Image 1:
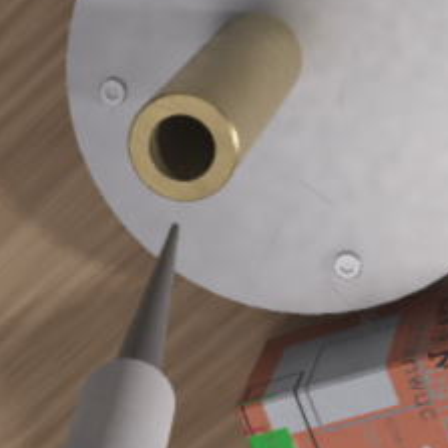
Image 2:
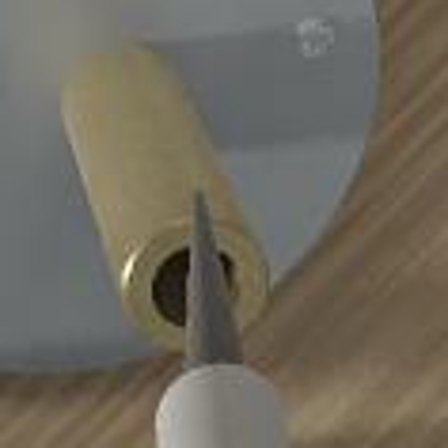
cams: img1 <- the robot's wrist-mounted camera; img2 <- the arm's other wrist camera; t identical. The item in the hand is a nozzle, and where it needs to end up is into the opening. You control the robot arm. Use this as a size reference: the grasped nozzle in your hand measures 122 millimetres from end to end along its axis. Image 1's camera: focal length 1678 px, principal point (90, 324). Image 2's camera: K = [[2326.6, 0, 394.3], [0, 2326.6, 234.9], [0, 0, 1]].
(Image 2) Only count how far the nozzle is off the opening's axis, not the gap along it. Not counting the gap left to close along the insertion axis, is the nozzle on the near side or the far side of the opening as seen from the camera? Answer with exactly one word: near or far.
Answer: near

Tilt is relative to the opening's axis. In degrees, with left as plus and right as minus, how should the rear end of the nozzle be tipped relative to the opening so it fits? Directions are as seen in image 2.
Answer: -6°

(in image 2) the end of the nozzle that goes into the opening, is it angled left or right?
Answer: right

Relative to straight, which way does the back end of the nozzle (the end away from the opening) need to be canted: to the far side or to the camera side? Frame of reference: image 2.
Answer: Far side

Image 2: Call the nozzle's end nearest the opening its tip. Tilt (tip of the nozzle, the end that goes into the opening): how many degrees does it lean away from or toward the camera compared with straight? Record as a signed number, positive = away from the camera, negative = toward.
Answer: 5°
